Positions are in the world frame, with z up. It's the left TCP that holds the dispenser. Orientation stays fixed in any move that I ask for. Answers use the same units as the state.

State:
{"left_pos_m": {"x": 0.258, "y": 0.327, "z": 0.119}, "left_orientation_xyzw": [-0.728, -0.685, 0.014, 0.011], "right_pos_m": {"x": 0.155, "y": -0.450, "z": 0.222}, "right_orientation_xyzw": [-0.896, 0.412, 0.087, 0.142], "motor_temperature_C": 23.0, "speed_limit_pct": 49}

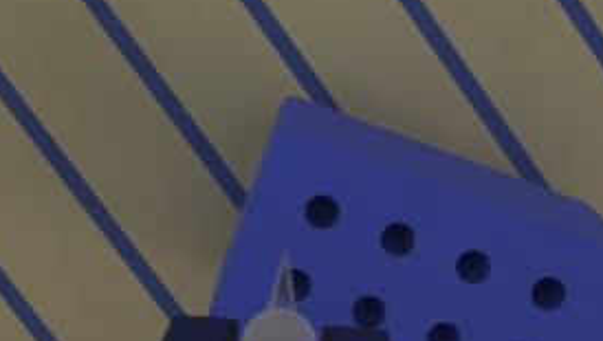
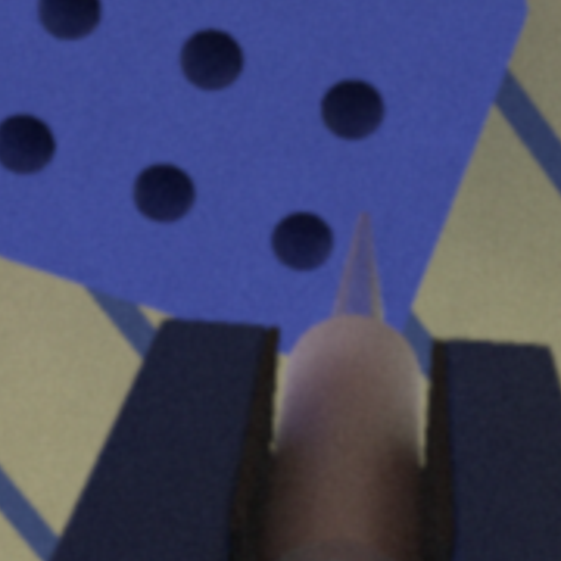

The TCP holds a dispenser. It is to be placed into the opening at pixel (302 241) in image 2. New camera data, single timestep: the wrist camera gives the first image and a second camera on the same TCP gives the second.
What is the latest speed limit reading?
49%
